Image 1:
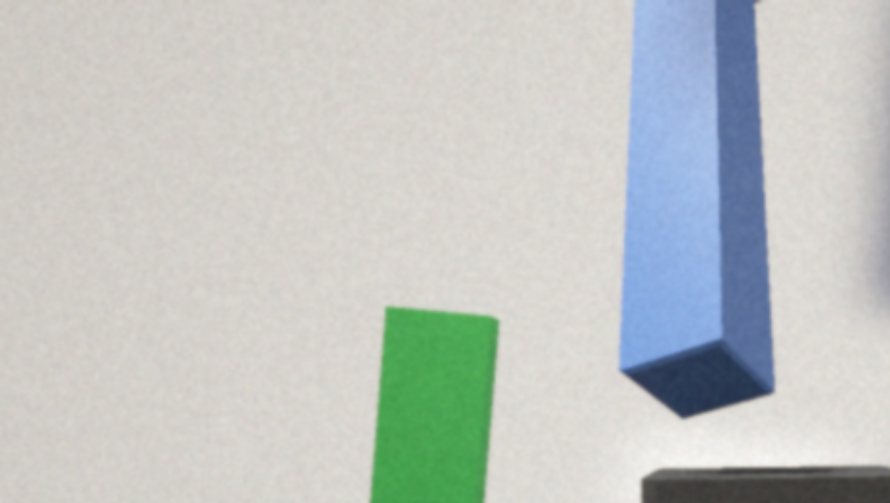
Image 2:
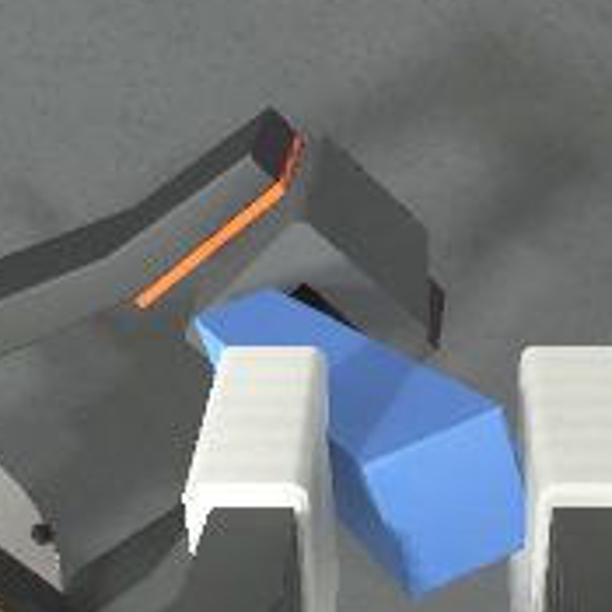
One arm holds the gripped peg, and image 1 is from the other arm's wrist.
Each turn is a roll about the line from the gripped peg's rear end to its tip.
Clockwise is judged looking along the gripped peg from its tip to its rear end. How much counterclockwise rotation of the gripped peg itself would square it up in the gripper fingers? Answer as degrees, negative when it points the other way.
19.1
